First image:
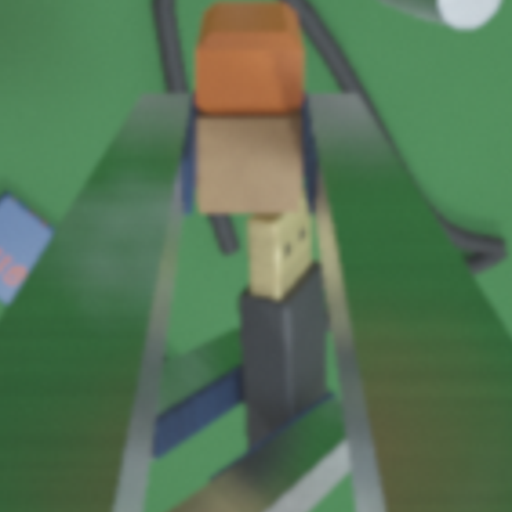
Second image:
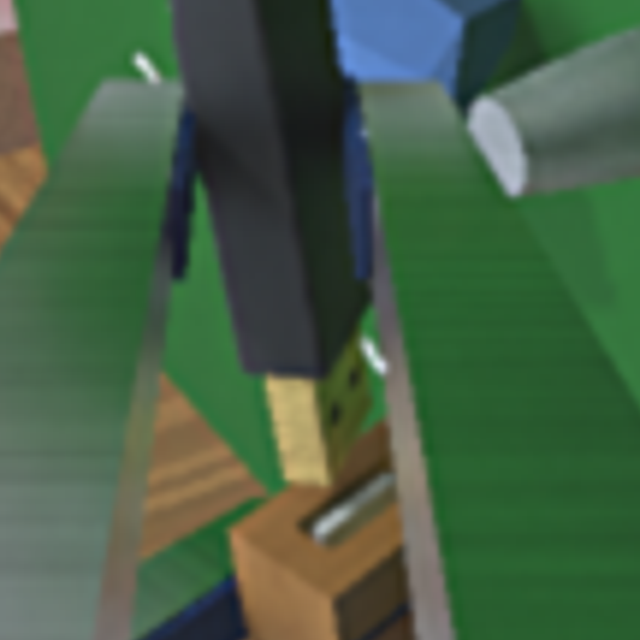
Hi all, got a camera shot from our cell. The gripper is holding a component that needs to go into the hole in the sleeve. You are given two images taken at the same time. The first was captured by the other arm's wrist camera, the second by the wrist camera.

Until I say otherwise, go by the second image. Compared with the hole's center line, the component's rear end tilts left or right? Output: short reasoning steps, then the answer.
Leading end at (331, 443)
30 mm back along its center line: (279, 154)
If it were straight, that would be at (290, 159)
The difference has a component of 10.7 px left
At about 12.07 px/mm, that's 10.7 / 12.07 = 0.9 mm
Its rear end leans asin(0.9 / 30) = 2° that way, so its leading end points right
=> Left

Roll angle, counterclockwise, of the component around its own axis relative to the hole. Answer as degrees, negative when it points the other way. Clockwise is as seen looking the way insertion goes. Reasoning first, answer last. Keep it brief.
Across its leading end, its midline runs from (308, 440) to (354, 445)
Matched to the hole, that would run from (314, 434) to (348, 452)
So it's rolled about 26° counterclockwise
=> 26

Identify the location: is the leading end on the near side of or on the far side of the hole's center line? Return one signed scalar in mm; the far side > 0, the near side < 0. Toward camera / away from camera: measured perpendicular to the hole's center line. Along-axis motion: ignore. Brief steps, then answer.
The second image: leading end at (331, 443), hole at (362, 500)
The first image: leading end at (279, 203), hole at (249, 181)
Let g be the gap along the axis, d the offset away from the second image's camera, and s the offset to the right in the second image
s ≈ -2.1 mm
In the second image it looks 5.4 mm out along the axis: 0.75 g + 0.66 d + 0.01 s = 5.4
In the first image it looks 3.3 mm out along the axis: 0.92 g - 0.25 d - 0.31 s = 3.3
Solving: g = 3.9 mm, d = 3.8 mm
=> 3.8

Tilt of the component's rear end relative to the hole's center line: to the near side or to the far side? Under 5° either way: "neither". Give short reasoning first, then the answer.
Leading end at (331, 443)
30 mm back along its center line: (279, 154)
If it were straight, that would be at (290, 159)
The difference has a component of 6.6 px to the far side
At about 5.81 px/mm, that's 6.6 / 5.81 = 1.1 mm
Its rear end leans asin(1.1 / 30) = 2° that way, so its leading end points to the near side
=> neither

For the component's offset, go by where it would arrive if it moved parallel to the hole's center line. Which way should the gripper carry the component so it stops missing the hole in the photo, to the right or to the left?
It should carry it to the right.

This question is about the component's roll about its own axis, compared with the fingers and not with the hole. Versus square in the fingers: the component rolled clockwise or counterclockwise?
Clockwise

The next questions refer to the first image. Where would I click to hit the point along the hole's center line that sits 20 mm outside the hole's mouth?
(249, 304)

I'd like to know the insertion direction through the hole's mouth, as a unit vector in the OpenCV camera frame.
[0.00, -0.95, -0.32]

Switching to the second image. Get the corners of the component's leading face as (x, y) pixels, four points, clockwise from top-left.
(330, 401), (374, 406), (331, 488), (284, 482)

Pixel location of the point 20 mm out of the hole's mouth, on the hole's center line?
(337, 319)

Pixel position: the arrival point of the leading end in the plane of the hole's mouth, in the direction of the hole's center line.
(335, 476)

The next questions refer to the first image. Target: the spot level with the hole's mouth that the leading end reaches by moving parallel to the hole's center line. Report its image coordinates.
(279, 178)

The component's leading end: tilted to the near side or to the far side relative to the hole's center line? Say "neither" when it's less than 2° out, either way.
neither
